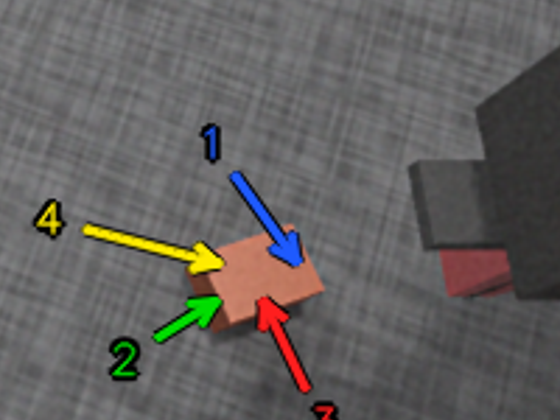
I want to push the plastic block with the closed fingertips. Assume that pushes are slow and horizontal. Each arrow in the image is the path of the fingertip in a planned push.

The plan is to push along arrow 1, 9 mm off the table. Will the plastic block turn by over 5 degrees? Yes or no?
Yes
